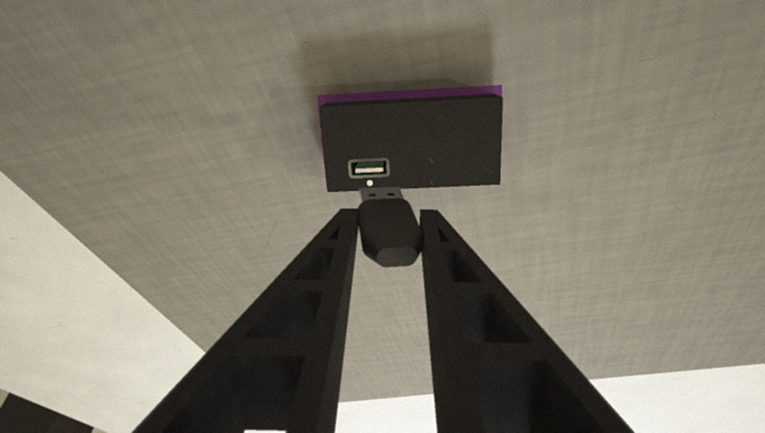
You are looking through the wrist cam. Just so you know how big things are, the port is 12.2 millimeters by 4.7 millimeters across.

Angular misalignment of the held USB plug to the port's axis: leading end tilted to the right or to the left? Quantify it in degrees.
left, 9°
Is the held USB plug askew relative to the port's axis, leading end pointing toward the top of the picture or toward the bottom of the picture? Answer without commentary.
up
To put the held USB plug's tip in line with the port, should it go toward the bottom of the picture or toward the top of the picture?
up
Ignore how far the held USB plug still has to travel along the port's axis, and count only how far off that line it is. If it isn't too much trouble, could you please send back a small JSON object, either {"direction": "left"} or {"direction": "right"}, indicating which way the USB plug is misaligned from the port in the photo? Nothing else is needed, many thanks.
{"direction": "right"}
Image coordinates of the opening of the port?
(368,168)
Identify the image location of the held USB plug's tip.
(379,194)
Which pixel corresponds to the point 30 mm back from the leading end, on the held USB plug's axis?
(393,243)
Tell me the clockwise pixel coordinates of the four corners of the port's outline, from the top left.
(350,162), (386,160), (386,174), (351,175)
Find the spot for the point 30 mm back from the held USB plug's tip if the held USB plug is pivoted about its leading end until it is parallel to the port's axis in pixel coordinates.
(374,230)
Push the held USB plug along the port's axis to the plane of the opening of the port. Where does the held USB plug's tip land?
(382,174)
